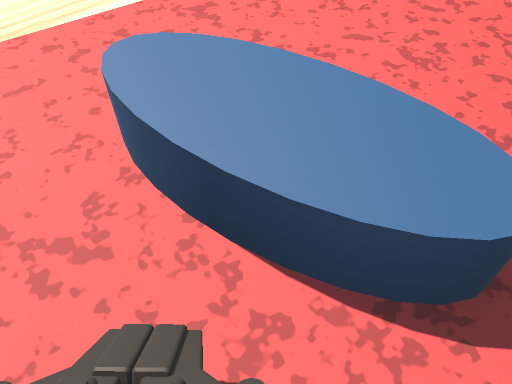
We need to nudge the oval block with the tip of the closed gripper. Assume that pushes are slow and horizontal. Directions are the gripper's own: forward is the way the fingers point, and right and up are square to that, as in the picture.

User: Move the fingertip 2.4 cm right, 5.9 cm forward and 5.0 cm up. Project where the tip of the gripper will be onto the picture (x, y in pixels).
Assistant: [261, 139]

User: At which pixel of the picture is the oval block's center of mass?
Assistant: [282, 149]

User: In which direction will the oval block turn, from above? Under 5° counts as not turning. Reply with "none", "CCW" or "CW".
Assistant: CW

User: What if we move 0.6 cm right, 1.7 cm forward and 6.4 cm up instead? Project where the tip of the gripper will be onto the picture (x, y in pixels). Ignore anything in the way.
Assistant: [188, 82]

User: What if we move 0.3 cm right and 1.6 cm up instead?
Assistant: [168, 299]

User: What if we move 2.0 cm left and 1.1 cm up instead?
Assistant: [63, 322]
